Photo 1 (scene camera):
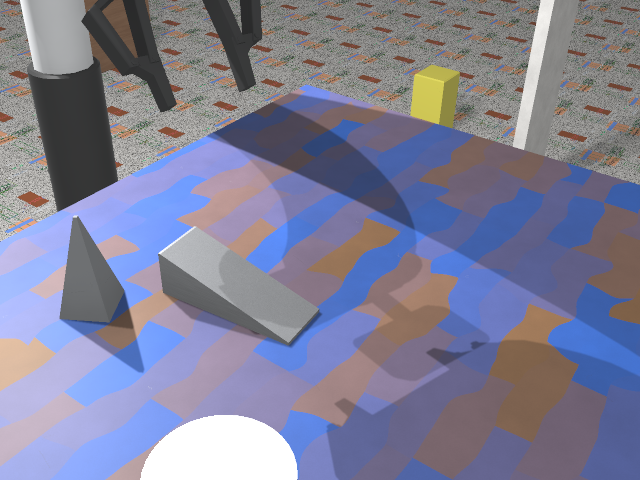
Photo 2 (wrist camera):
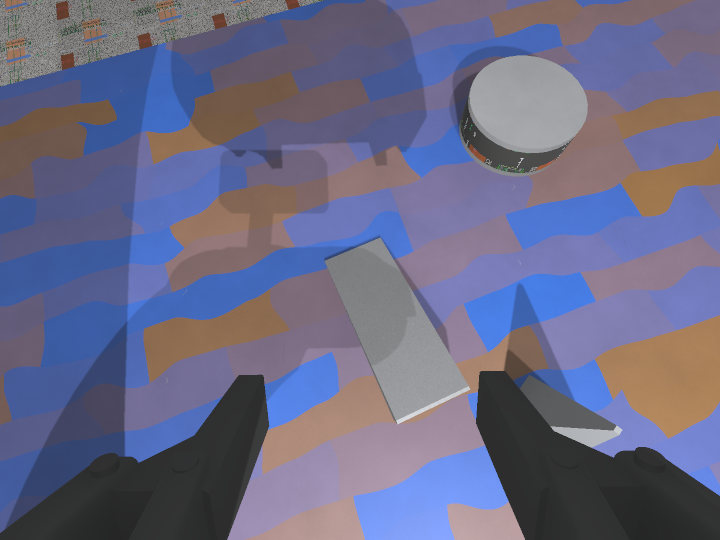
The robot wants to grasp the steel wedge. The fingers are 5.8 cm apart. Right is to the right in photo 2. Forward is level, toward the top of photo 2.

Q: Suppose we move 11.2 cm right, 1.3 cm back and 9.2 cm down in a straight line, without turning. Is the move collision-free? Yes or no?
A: Yes
